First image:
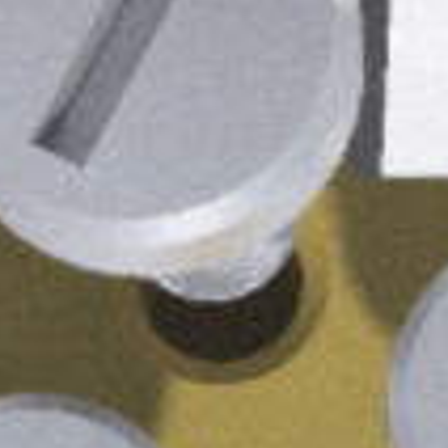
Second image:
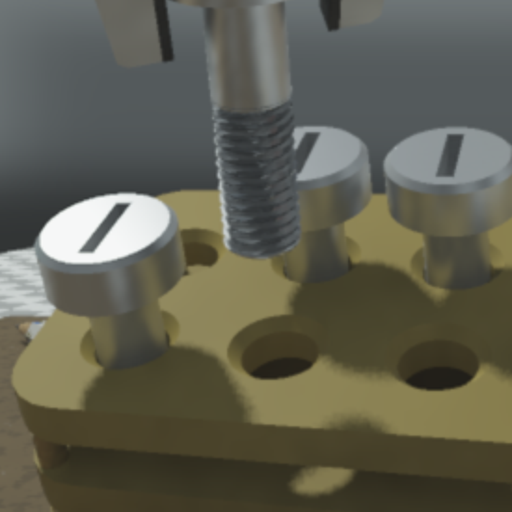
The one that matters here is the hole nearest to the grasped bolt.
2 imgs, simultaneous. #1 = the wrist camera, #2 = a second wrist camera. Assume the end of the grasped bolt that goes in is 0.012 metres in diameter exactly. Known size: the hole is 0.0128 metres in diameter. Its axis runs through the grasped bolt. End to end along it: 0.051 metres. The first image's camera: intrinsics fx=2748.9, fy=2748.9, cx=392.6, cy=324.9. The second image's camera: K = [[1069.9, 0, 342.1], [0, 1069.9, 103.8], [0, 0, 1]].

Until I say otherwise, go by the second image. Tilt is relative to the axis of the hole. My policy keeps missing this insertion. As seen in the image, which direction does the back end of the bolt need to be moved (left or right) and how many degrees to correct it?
Left, 3 degrees
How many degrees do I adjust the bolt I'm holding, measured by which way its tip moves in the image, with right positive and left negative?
3°
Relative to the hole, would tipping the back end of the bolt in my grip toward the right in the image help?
No
